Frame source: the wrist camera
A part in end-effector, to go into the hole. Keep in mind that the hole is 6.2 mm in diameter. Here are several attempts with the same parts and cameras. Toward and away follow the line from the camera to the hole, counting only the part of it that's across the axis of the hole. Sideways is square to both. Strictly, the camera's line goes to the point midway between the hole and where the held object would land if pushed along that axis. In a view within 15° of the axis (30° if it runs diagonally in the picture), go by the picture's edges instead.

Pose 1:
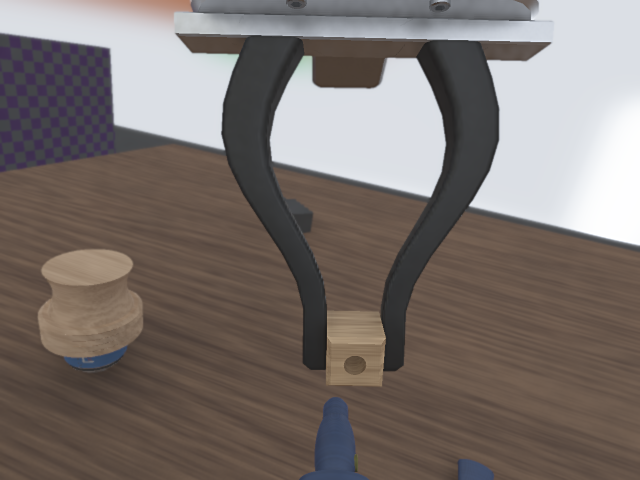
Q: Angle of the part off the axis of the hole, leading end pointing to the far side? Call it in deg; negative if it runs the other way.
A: -0.1
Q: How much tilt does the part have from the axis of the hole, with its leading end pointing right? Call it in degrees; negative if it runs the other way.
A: 2.0
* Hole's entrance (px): [355, 365]
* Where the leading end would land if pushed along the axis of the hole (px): [334, 365]
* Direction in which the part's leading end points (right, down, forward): [0.03, -0.34, 0.94]

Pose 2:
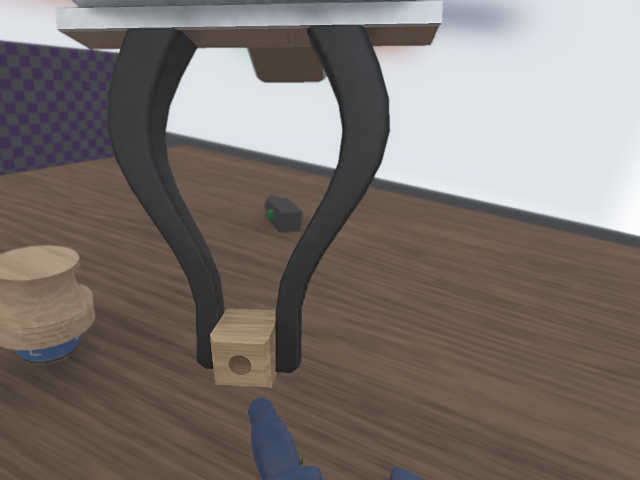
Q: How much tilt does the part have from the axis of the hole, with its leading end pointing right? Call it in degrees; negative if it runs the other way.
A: -25.6
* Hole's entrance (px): [239, 365]
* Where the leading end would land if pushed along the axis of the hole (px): [271, 367]
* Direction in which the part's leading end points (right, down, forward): [-0.37, -0.35, 0.86]

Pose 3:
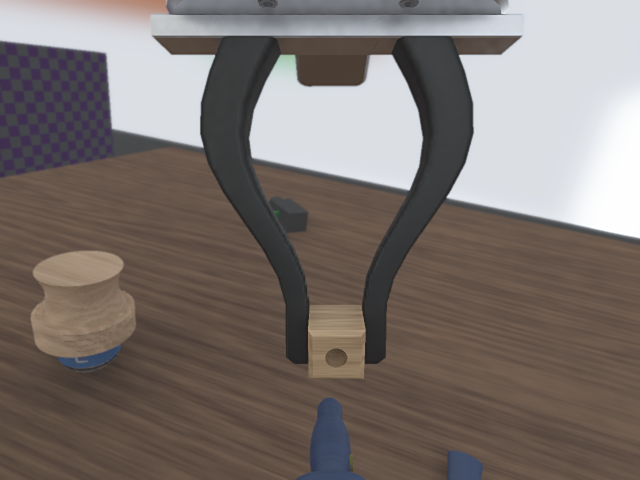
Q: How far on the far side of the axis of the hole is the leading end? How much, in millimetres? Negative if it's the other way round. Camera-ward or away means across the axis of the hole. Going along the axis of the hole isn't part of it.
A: 1.1
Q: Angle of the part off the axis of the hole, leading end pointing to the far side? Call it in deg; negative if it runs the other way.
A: 0.0
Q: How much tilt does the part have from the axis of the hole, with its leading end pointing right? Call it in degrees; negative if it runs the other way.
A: 0.0
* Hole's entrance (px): [336, 358]
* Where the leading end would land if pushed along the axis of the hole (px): [329, 361]
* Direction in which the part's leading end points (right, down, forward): [0.00, -0.33, 0.94]

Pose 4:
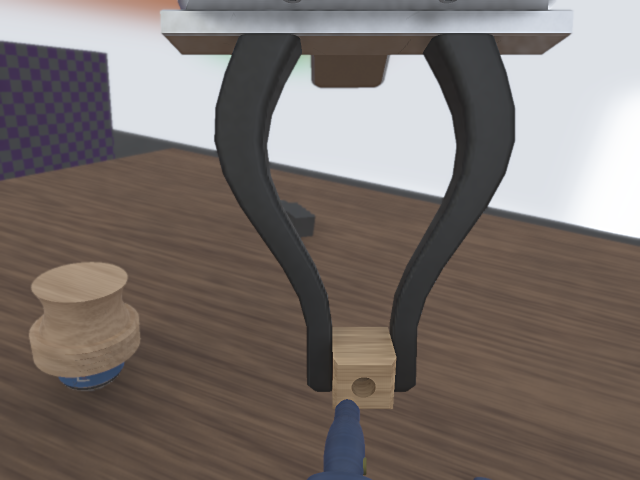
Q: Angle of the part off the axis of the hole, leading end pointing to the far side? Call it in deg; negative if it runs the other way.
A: 0.9
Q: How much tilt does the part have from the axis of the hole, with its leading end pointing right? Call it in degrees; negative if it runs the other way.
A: 5.7
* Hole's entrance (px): [363, 387]
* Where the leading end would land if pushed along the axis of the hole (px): [346, 388]
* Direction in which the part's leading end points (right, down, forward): [0.10, -0.33, 0.94]

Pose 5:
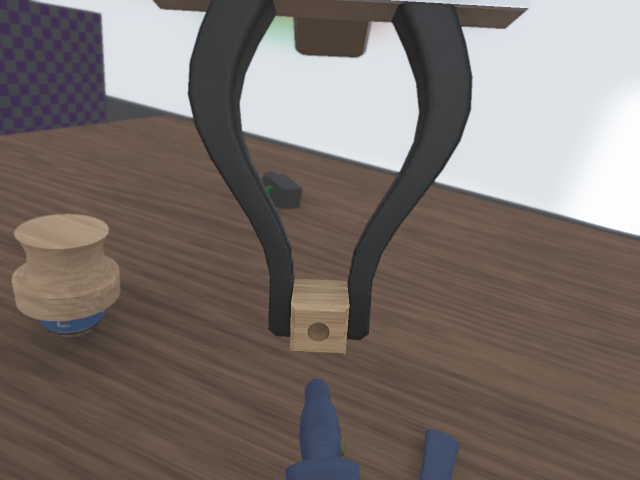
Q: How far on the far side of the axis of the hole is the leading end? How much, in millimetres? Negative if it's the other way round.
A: 1.8
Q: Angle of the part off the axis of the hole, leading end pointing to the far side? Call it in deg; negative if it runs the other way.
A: -3.0
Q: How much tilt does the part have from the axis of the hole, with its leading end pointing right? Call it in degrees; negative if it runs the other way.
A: -4.3
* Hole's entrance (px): [318, 332]
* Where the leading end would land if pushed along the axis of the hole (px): [318, 337]
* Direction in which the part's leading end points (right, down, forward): [-0.07, -0.43, 0.90]

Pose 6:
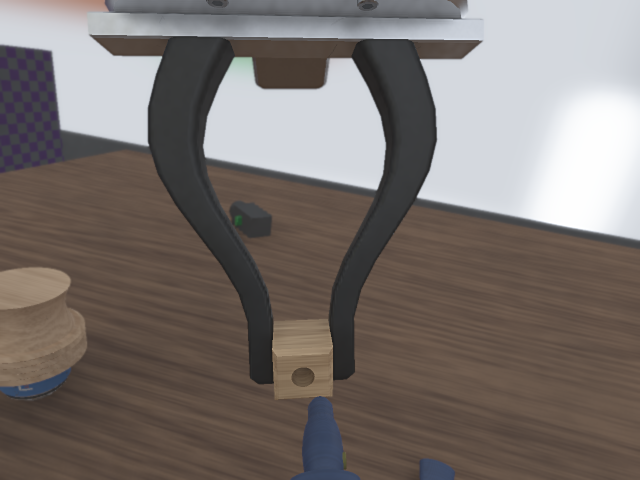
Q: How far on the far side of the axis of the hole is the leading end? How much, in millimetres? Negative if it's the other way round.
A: -0.5
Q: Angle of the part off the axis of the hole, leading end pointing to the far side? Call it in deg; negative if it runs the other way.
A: -0.2
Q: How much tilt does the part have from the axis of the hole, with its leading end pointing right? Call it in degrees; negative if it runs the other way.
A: 2.0
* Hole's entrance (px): [303, 377]
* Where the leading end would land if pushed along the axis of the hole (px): [316, 374]
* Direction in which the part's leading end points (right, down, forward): [-0.05, -0.34, 0.94]

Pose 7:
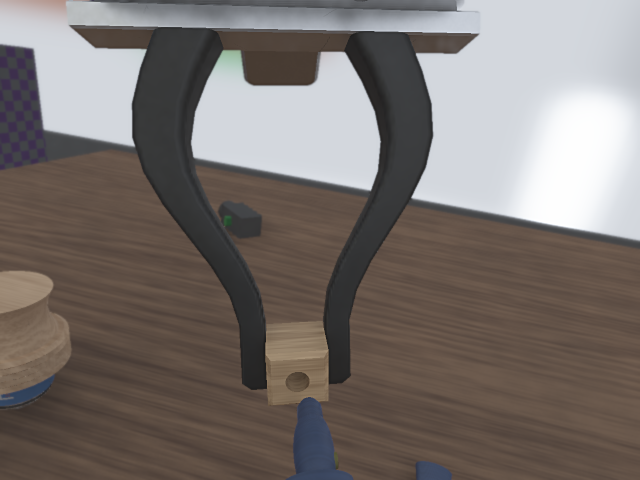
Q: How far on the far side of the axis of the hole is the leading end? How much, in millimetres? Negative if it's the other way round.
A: 0.8
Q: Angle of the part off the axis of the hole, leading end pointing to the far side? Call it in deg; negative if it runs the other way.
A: -0.2
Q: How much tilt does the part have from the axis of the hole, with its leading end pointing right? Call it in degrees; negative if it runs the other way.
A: 0.0
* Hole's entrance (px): [297, 382]
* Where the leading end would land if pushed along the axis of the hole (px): [306, 383]
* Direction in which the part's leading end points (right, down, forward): [-0.11, -0.33, 0.94]

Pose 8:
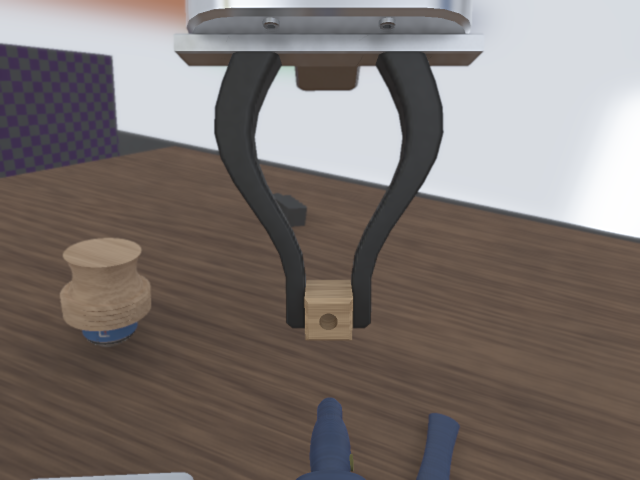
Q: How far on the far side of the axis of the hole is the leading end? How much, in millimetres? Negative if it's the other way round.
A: 0.0
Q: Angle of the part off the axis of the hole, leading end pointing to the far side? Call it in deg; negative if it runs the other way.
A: 0.0
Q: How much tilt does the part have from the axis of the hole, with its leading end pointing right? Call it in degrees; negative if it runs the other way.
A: 0.0
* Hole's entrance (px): [328, 321]
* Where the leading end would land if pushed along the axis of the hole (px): [328, 321]
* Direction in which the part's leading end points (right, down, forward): [0.00, -0.33, 0.94]
